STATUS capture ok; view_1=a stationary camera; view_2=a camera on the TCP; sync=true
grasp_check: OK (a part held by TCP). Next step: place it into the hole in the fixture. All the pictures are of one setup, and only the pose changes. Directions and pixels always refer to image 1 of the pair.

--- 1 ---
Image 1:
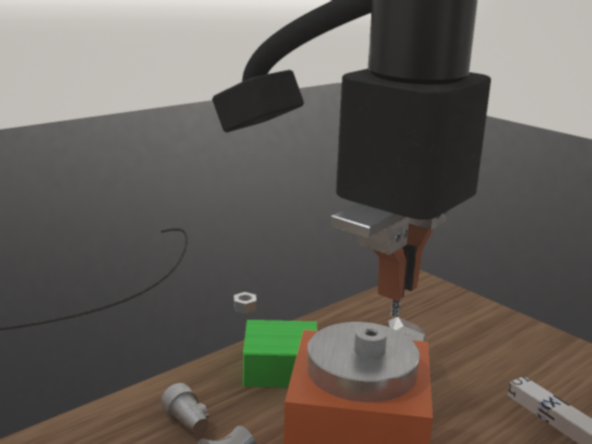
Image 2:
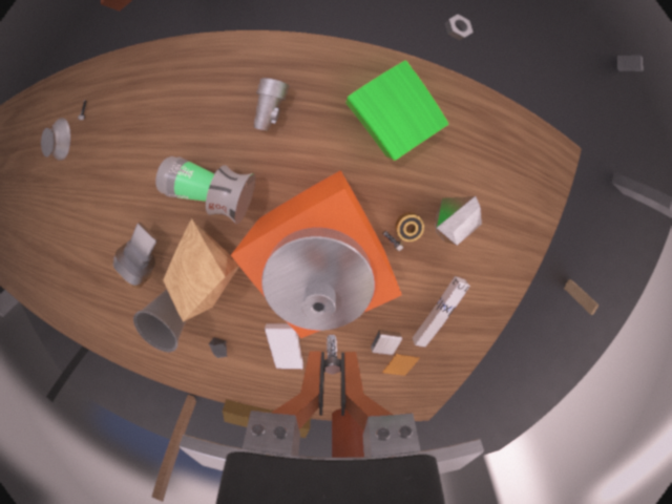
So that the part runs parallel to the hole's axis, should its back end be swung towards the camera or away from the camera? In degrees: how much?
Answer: Towards, 2°

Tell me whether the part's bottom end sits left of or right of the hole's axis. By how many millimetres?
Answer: Right, 12.8 mm

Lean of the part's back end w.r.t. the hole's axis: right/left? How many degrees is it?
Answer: 0°

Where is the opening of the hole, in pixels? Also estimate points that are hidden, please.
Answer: (371, 332)

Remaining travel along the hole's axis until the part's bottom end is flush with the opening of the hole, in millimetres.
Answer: 11.9 mm

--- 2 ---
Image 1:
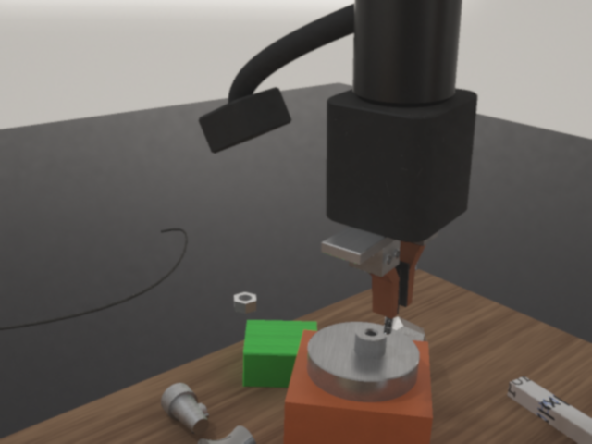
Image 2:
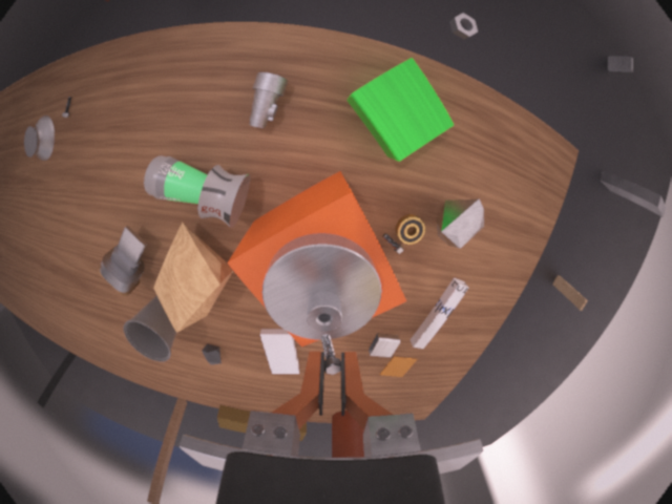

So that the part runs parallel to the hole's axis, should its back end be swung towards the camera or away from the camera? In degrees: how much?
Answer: Towards, 7°

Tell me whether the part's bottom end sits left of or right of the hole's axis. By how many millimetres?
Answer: Right, 9.0 mm

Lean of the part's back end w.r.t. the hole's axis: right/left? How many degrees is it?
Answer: Right, 4°

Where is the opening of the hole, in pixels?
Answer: (371, 332)

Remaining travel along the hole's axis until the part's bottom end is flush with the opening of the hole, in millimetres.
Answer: 3.2 mm

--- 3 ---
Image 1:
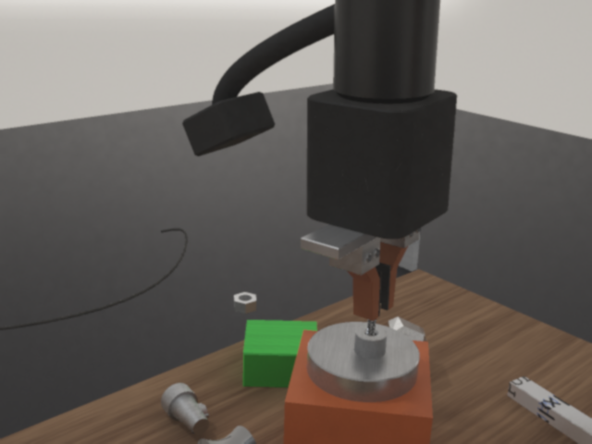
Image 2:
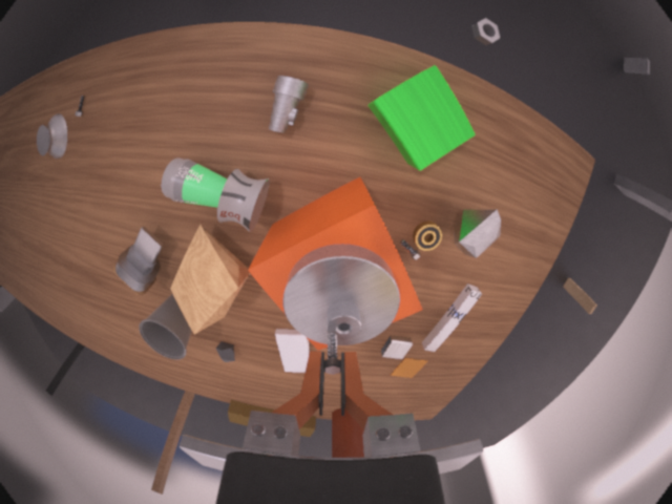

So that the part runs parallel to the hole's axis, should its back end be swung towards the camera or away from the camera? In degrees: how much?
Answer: 0°

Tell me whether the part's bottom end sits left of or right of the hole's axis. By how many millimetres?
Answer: Left, 0.4 mm

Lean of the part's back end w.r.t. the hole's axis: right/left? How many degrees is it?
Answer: Right, 2°

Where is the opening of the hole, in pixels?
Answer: (371, 332)

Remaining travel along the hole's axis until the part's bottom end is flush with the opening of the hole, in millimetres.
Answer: 2.5 mm

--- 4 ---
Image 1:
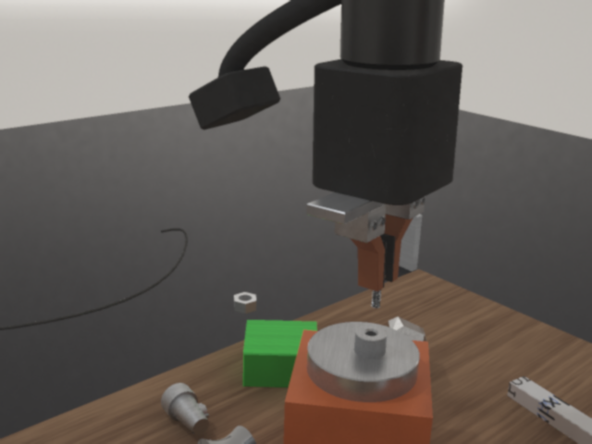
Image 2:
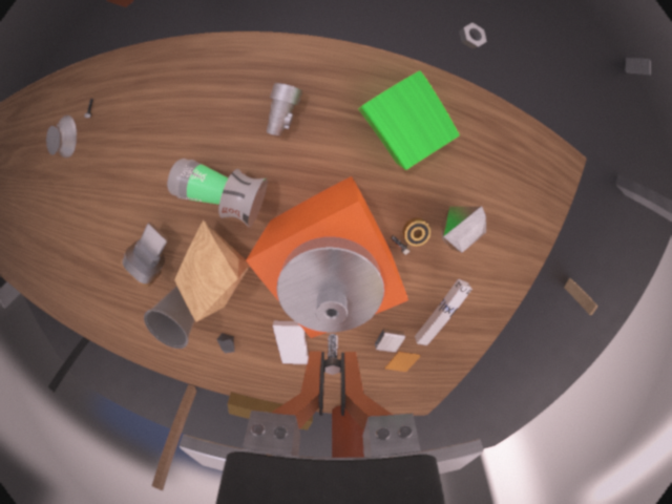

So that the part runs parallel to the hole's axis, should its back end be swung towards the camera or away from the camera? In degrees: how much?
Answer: 0°

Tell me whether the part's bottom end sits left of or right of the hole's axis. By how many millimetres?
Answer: Right, 1.4 mm

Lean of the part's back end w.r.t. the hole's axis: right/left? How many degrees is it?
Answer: 0°

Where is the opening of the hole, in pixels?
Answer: (371, 332)

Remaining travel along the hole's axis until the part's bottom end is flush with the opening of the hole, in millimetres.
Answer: 16.7 mm

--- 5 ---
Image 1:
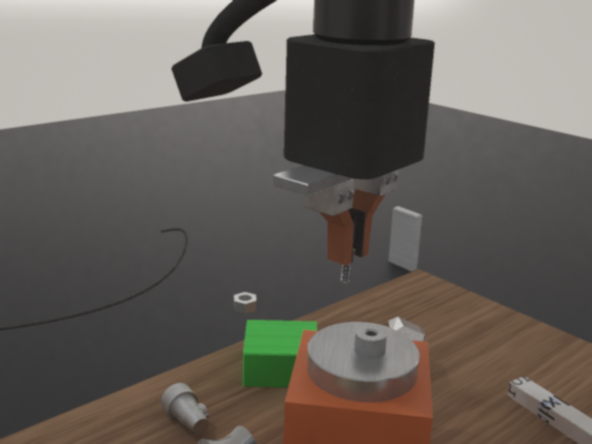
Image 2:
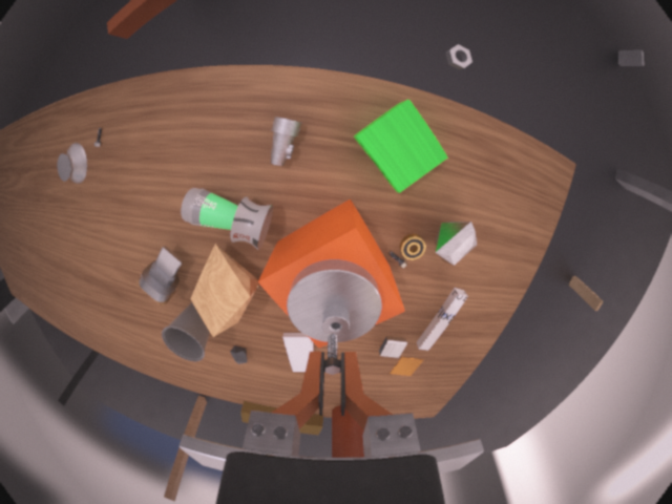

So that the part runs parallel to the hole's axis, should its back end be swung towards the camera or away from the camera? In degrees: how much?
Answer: Away, 1°

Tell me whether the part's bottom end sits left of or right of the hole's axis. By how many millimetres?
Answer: Left, 17.3 mm

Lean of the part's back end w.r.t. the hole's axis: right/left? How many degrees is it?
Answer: Right, 3°

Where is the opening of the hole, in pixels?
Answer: (371, 332)

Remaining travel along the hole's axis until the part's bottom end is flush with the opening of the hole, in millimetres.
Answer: 27.2 mm

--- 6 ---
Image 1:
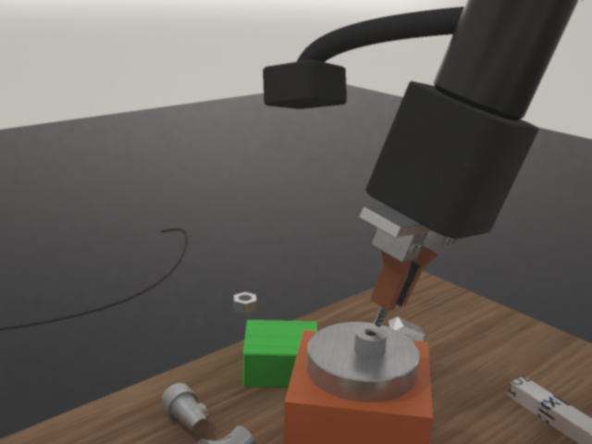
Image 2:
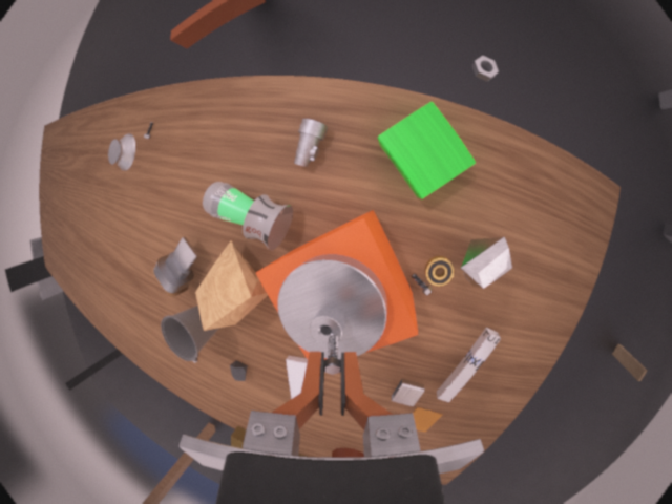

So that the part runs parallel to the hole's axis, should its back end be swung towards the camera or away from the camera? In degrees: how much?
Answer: Towards, 5°

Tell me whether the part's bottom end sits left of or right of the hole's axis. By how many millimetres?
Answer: Right, 3.3 mm

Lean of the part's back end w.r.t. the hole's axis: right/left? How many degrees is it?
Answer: Right, 18°

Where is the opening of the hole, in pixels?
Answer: (371, 332)

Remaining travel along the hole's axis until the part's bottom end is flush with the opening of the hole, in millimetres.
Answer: 3.0 mm
